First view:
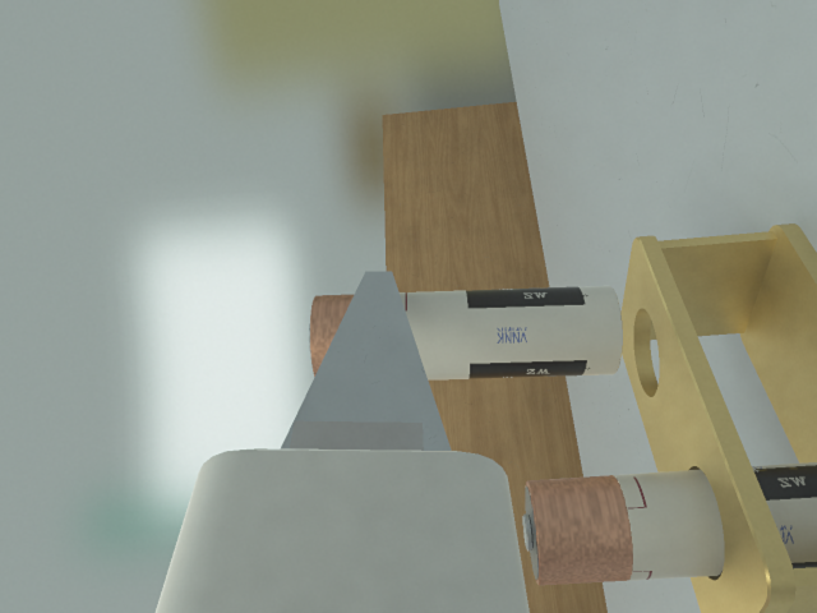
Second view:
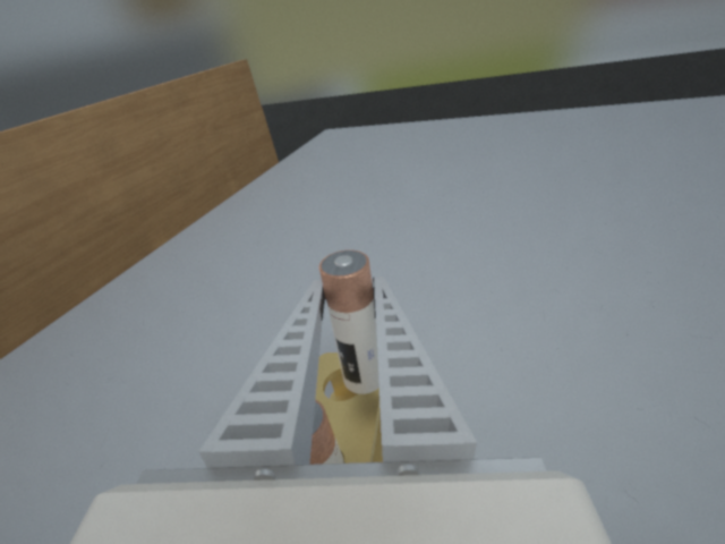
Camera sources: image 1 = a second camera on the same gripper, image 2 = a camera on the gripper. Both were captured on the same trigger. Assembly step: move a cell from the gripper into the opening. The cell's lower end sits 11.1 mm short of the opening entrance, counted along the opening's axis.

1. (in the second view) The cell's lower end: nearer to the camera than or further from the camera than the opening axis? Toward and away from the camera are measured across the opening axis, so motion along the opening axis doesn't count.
Nearer
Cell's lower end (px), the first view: (611,329)
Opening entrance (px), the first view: (645,352)
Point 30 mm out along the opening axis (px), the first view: (526,361)
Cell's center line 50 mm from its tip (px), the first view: (399,336)
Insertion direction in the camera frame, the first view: [0.99, -0.08, -0.06]
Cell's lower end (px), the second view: (364,377)
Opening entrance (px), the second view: (343,383)
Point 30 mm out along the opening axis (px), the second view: (330,344)
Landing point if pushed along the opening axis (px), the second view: (368,391)
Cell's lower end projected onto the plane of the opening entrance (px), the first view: (659,326)
